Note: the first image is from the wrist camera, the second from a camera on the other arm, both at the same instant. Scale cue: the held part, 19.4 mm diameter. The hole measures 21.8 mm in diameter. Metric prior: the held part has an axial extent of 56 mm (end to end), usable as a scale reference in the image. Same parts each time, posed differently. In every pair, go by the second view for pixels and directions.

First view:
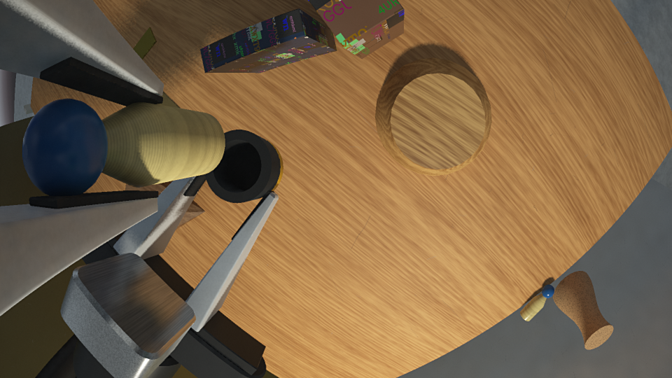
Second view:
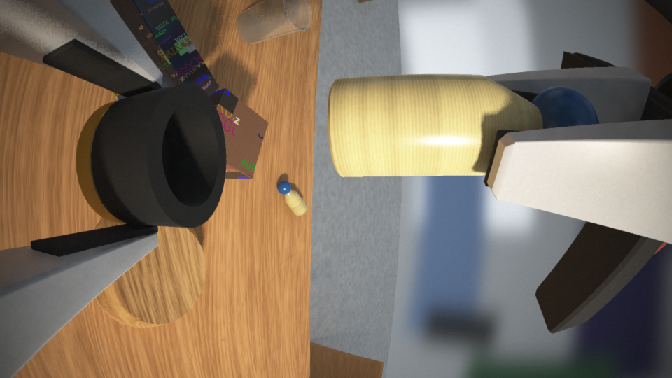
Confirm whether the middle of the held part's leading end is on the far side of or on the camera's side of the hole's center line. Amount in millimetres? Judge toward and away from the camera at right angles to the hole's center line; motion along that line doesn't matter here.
Far side, 5 mm
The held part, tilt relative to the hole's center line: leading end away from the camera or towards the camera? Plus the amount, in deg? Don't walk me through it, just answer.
Away, 8°
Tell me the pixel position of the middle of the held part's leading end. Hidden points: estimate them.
(339, 127)
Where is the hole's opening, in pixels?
(194, 154)

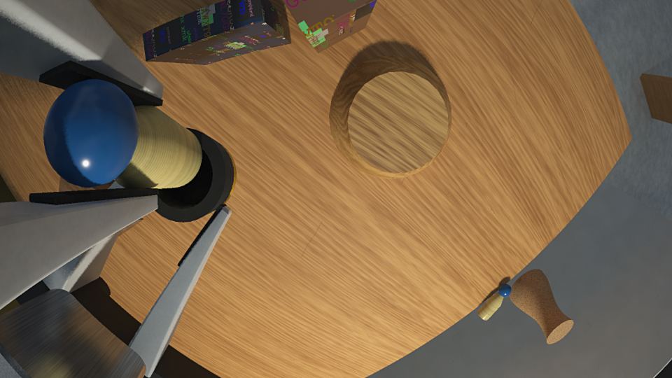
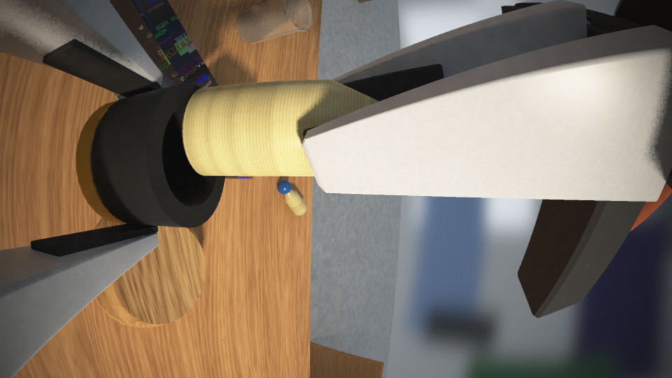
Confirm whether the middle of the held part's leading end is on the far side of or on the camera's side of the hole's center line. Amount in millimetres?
Far side, 4 mm
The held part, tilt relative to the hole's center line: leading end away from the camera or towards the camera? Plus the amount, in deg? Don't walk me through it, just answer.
Towards, 2°
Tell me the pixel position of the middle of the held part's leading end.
(204, 131)
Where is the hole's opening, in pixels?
(194, 154)

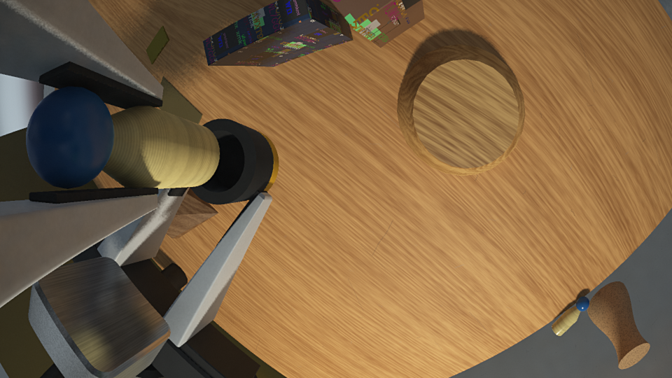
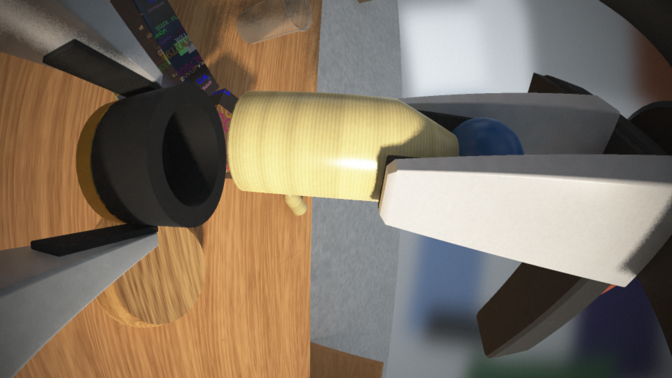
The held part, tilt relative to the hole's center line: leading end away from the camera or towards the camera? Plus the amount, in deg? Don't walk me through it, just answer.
Towards, 3°
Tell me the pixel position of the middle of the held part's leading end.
(246, 140)
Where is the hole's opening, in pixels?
(194, 154)
